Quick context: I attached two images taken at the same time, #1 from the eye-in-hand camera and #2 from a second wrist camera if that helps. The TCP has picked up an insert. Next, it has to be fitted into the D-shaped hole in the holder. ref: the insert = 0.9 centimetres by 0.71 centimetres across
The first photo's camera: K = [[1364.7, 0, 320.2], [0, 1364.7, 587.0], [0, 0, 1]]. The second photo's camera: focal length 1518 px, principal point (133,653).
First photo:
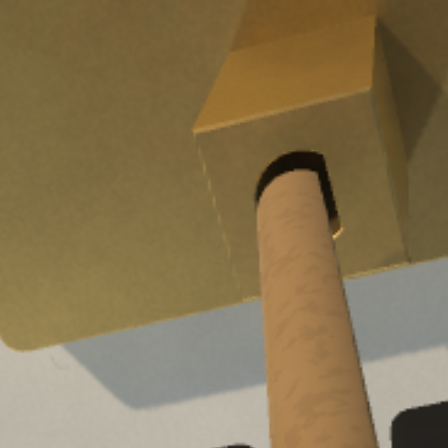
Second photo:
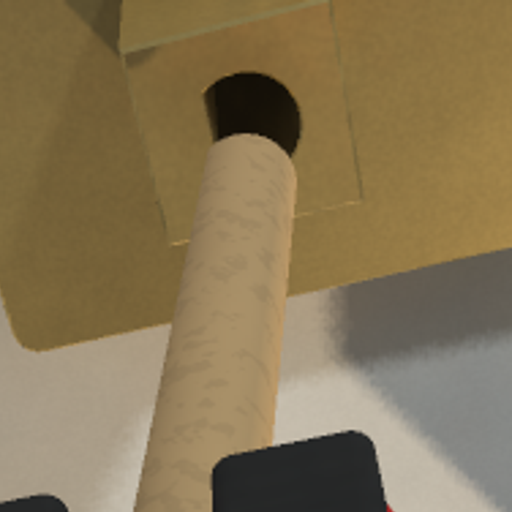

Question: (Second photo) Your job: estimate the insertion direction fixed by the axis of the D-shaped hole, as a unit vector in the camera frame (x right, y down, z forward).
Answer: [0.02, -0.63, 0.78]
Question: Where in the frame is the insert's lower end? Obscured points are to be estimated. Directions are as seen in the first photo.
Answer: (301,213)
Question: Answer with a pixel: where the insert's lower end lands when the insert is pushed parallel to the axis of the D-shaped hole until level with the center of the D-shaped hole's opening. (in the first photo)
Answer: (306,187)
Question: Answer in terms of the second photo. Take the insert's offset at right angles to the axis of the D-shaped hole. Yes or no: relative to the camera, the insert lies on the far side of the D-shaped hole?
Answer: Yes
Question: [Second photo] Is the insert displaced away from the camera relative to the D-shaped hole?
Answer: Yes
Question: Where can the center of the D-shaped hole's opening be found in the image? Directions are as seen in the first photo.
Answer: (303,199)
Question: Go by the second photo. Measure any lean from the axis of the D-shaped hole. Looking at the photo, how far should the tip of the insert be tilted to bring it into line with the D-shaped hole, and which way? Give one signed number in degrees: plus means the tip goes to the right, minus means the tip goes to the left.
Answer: -6°
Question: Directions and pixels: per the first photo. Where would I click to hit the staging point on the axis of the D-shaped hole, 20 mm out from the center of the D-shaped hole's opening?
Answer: (291,262)
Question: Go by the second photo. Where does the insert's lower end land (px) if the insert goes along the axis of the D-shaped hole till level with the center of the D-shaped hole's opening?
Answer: (242,143)
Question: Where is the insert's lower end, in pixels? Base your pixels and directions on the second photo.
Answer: (246,180)
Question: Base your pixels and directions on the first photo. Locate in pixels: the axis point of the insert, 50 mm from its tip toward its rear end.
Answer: (332,414)
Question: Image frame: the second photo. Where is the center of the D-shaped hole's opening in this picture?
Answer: (245,129)
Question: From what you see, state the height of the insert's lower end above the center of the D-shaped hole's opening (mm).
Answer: 9.1 mm
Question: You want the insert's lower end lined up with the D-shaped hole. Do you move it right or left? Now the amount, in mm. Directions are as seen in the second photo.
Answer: right, 0.5 mm
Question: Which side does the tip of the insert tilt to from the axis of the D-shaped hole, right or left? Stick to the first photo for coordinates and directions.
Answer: left
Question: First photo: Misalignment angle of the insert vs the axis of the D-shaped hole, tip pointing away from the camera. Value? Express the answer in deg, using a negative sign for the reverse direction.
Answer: 3
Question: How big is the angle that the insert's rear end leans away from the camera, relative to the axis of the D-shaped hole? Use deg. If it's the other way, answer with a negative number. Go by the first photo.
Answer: -3
